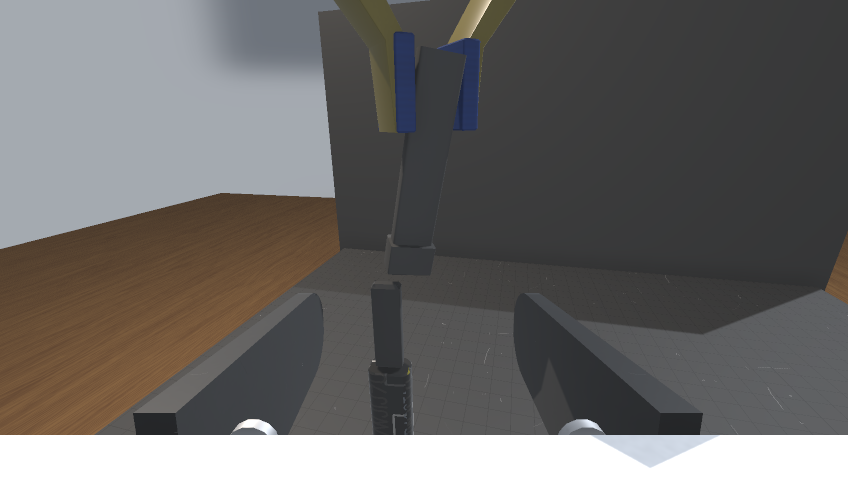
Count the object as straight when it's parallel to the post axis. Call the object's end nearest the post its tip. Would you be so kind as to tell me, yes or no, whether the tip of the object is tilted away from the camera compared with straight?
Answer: Yes

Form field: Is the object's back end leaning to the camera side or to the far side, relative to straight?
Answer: The back end leans 5° to the camera side.

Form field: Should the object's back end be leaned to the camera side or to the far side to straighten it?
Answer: The back end should be leaned 5° to the far side.

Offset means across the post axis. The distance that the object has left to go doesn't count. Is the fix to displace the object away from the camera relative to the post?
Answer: No

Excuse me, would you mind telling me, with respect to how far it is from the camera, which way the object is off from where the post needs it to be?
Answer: Too far from the camera

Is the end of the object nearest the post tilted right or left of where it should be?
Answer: left

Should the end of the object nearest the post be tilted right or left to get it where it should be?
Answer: right

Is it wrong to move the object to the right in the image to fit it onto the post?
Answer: Yes

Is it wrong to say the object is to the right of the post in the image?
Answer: No

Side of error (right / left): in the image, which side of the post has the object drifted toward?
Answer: Right

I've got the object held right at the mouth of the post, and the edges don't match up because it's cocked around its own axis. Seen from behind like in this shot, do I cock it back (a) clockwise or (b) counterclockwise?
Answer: a

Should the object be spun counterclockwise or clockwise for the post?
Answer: Clockwise

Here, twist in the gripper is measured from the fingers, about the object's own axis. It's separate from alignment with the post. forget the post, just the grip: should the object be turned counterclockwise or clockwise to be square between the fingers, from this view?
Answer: counterclockwise

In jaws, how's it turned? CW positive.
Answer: +13°
